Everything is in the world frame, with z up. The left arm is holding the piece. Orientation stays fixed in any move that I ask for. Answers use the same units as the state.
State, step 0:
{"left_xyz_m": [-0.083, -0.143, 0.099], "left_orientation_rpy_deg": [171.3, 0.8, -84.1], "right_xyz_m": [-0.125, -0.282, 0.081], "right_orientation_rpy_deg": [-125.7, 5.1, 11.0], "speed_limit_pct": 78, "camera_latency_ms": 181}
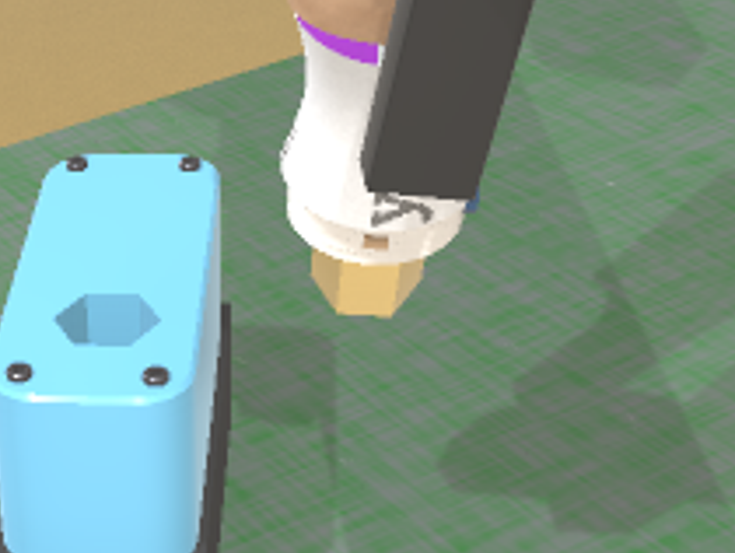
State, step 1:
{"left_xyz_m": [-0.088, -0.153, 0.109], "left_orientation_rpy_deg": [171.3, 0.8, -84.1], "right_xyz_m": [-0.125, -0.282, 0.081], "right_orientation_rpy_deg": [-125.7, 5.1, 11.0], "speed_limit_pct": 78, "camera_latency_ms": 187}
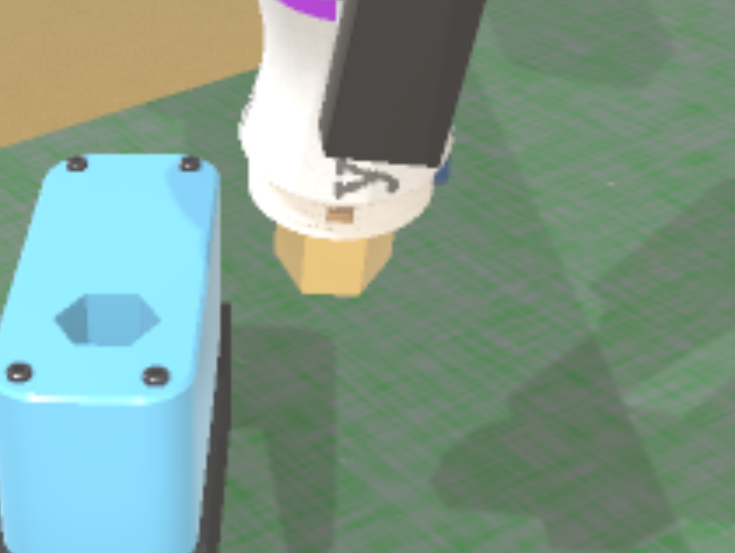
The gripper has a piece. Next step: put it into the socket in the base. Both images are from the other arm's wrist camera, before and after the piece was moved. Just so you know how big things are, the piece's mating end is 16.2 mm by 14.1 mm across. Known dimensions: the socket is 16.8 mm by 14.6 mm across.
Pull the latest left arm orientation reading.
[171.3, 0.8, -84.1]
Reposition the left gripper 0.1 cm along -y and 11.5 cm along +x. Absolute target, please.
[0.027, -0.154, 0.109]
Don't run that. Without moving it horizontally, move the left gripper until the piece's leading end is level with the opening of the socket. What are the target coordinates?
[-0.088, -0.153, 0.096]
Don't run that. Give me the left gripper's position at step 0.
[-0.083, -0.143, 0.099]
